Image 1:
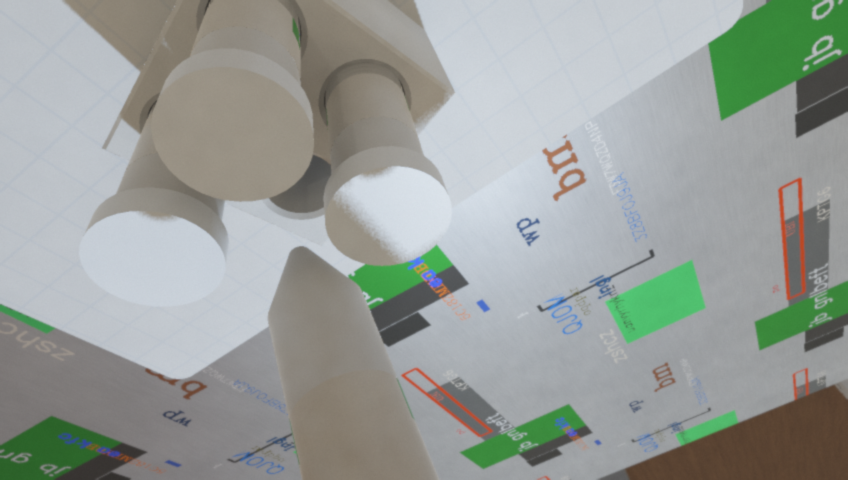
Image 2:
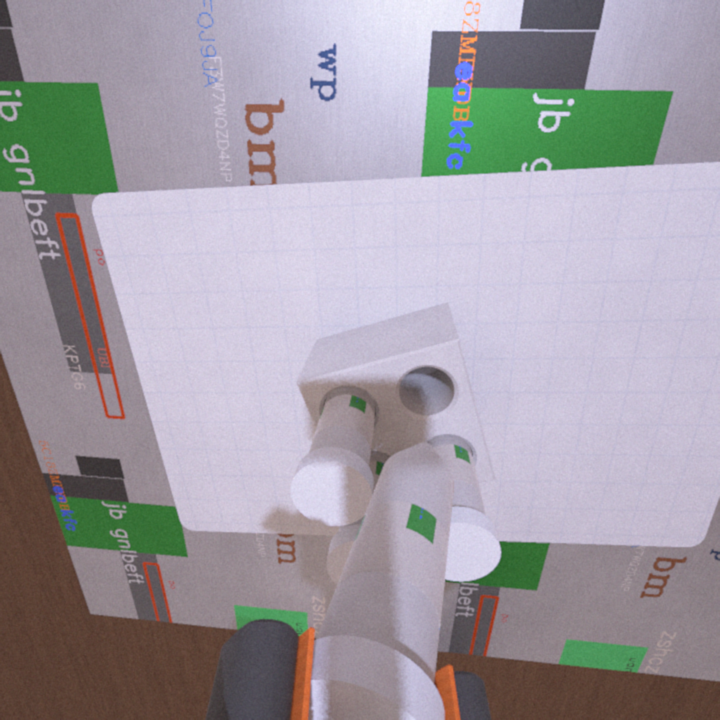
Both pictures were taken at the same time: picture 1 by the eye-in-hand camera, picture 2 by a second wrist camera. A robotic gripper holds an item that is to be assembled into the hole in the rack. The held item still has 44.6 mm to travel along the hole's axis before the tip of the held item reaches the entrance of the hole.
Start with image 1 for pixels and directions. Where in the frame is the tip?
(299, 254)
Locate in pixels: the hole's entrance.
(301, 187)
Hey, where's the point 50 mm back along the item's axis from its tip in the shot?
(337, 376)
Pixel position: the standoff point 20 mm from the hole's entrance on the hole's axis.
(301, 218)
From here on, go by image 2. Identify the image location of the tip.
(424, 449)
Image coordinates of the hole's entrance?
(426, 393)
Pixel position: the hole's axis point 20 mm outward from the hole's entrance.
(428, 412)
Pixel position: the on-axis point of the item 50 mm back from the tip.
(407, 520)
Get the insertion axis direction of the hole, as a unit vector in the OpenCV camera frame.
[0.09, -0.41, 0.91]
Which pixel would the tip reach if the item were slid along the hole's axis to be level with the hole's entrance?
(421, 400)
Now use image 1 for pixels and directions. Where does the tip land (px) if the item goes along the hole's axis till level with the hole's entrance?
(299, 177)
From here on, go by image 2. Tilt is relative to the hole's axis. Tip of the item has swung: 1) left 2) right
2
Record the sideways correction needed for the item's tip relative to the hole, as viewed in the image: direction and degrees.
Left, 9°
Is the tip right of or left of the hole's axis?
left
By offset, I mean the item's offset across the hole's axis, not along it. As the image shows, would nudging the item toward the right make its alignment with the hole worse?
No
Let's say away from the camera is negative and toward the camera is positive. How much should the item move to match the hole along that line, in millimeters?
+3.9 mm
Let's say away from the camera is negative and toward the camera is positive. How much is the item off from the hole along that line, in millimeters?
-3.9 mm
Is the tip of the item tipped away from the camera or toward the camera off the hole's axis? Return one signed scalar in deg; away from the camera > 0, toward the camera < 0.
7
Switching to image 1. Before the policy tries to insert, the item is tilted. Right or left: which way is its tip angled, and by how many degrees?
Left, 11 degrees
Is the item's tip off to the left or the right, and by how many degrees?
The left, 11°
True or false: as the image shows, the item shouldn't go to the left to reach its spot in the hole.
True
